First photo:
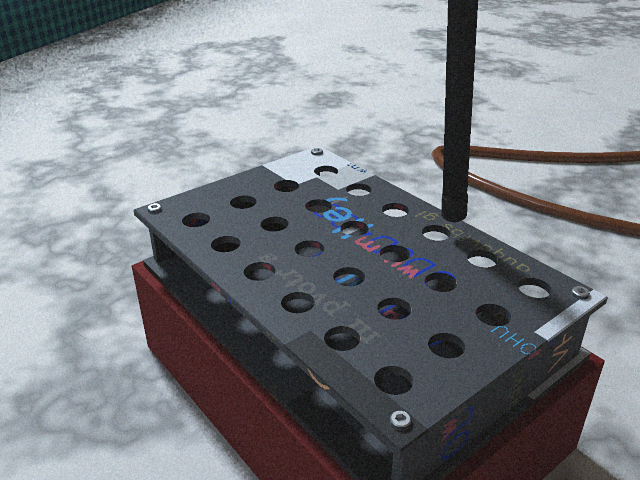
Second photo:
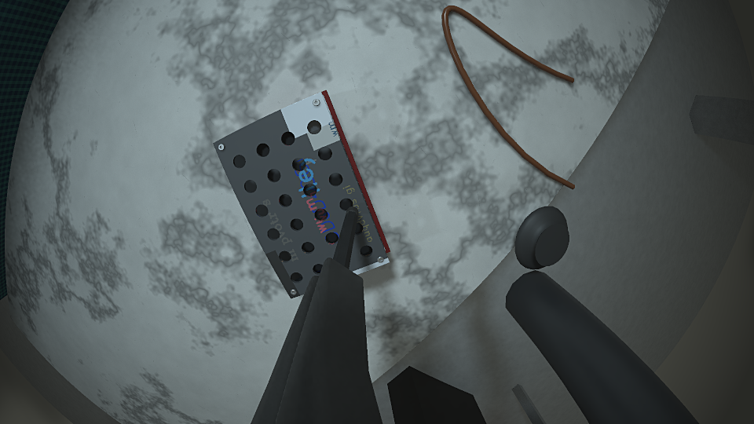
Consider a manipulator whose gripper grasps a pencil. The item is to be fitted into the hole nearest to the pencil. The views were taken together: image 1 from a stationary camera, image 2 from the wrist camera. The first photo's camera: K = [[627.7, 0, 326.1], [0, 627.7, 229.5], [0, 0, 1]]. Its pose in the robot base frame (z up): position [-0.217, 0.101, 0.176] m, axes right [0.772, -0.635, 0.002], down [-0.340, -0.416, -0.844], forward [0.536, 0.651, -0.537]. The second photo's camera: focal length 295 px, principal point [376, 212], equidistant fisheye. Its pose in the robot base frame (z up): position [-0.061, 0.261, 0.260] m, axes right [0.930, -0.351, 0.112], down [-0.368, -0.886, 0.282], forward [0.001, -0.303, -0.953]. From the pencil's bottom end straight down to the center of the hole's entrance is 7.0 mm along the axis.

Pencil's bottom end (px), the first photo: [454, 216]
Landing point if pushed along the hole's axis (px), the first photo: [451, 235]
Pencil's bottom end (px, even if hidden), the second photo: [352, 211]
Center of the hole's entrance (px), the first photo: [436, 232]
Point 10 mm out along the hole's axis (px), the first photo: [439, 206]
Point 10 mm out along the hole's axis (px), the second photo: [346, 208]
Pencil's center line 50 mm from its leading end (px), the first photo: [460, 68]
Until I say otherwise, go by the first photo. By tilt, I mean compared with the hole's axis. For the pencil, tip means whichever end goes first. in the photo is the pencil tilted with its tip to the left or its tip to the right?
right
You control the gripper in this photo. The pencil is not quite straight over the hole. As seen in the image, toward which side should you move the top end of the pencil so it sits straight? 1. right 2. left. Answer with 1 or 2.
1
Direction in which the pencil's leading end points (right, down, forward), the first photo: [0.09, 0.79, 0.60]
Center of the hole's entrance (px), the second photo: [346, 204]
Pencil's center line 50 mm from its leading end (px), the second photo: [345, 244]
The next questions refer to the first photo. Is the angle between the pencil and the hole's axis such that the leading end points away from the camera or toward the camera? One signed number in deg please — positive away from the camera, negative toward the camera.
6
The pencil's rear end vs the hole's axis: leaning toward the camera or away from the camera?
Toward
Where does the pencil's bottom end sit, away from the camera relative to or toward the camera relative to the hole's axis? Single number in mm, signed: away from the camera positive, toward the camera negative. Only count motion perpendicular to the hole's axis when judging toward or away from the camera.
-0.5
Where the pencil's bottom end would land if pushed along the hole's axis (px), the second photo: [352, 208]
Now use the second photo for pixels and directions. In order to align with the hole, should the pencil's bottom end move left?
Yes
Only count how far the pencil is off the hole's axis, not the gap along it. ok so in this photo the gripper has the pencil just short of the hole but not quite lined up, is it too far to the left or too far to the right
too far to the right
